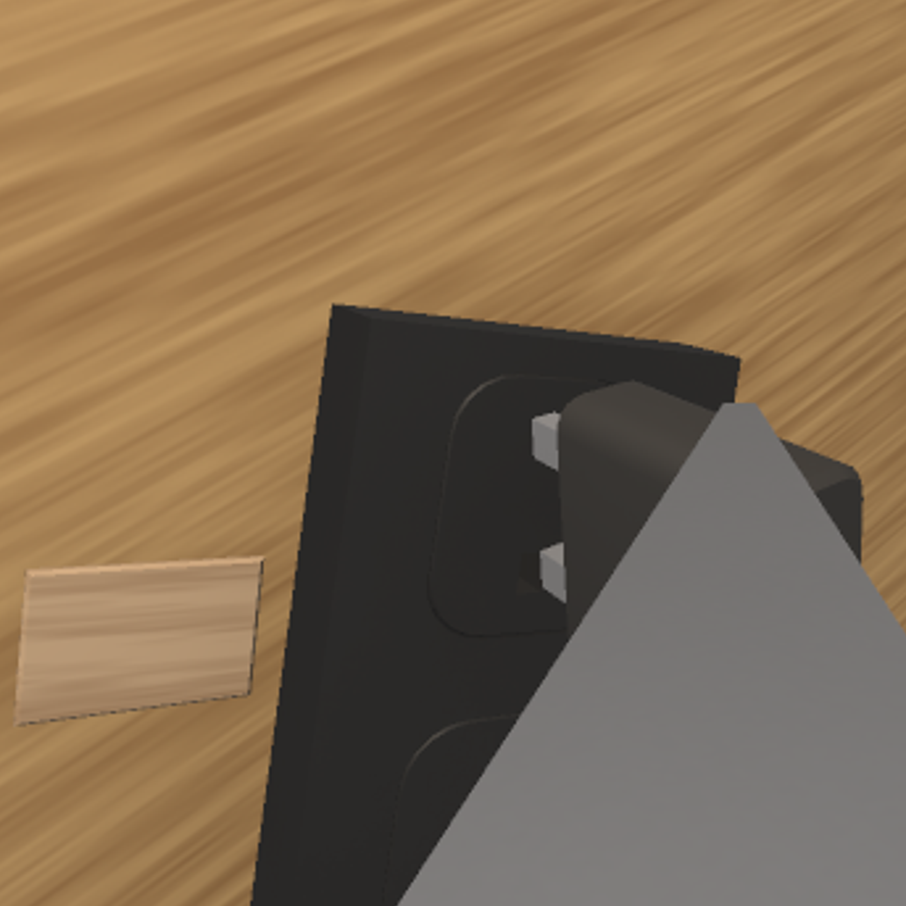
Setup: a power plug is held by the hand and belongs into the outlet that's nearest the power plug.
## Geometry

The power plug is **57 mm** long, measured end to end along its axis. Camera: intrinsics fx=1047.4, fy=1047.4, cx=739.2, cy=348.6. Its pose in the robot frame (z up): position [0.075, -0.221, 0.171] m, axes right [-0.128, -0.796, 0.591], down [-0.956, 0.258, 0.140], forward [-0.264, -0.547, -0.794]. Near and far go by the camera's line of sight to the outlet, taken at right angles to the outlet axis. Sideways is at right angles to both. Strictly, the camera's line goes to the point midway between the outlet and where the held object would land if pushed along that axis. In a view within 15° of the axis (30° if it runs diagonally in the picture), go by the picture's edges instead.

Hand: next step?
Swing the power plug's back end 8.9° to the near side, pivoting on its tip. Roll it 16.0° clockwise, as seen from its back end. Shift the power plug 1.3 mm toward the bottom of the picture and 4.5 mm to the far side. Then guide it straight in.
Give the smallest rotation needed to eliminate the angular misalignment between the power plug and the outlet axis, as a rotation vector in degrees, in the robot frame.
[-6, 7, 0]
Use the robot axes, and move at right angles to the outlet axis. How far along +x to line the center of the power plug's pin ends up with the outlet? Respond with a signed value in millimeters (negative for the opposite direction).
-4.1
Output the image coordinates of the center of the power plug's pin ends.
(546, 500)
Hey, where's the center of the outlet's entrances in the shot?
(541, 507)
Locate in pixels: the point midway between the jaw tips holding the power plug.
(739, 589)
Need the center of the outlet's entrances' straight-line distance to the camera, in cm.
17.5 cm
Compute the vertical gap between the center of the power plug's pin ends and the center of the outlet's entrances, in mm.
7.8
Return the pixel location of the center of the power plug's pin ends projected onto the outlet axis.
(563, 520)
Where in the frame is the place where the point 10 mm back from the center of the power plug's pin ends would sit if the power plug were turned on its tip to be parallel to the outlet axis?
(576, 517)
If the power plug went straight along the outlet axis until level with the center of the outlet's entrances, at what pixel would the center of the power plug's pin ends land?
(524, 487)
